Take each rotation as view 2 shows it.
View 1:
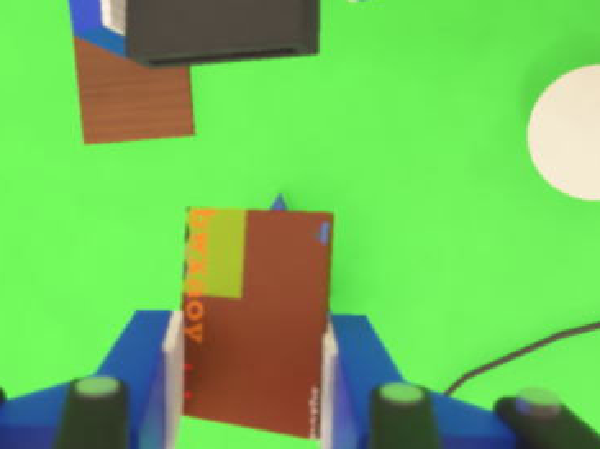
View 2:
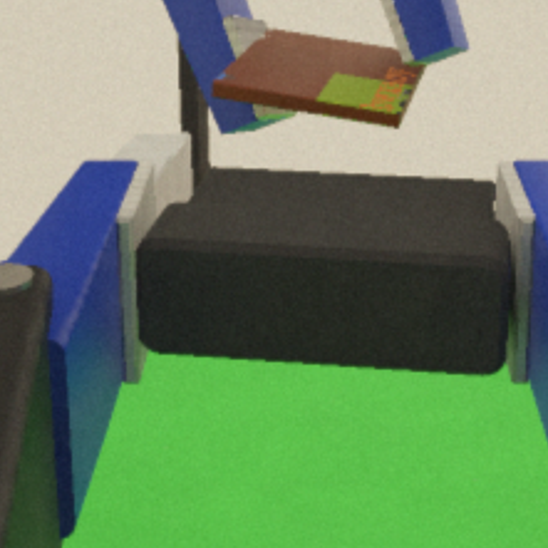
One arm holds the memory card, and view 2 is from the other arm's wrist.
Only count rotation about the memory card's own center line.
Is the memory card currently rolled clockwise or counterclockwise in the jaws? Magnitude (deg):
Clockwise, 30.1°
